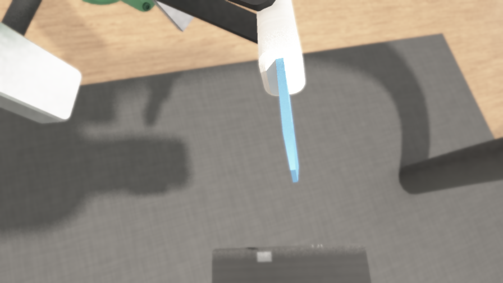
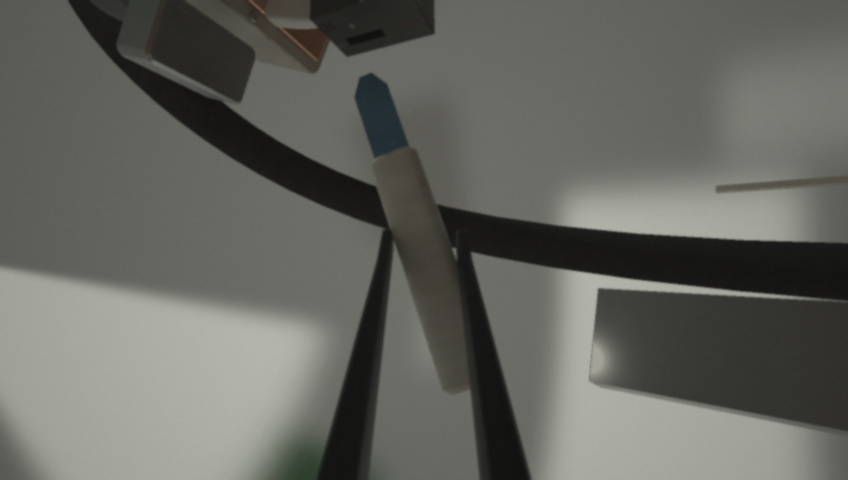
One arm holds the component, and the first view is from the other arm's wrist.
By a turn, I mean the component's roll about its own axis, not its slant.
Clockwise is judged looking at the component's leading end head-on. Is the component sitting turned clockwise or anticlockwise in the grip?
Clockwise
